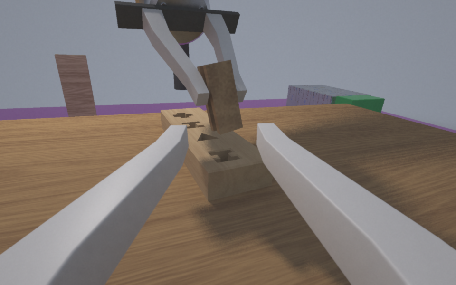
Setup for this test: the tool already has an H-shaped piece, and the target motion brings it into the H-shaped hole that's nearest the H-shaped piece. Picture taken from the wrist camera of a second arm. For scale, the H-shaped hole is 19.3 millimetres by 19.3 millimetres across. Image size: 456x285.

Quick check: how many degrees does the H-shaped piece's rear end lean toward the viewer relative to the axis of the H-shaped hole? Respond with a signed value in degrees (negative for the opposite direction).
-2
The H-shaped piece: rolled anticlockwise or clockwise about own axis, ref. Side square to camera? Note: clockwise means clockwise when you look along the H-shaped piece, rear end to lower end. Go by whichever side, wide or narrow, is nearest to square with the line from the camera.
anticlockwise
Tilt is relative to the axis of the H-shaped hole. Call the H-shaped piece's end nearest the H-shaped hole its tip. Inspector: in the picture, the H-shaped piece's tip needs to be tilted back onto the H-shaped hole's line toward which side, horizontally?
Left
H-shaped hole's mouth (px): (224, 154)
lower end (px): (226, 128)
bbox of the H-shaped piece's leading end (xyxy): [211, 124, 242, 134]
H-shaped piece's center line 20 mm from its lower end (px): (221, 102)
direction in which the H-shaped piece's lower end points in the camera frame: [0.19, 0.93, 0.33]
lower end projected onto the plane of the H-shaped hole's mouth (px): (225, 156)
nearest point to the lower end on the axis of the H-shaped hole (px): (225, 127)
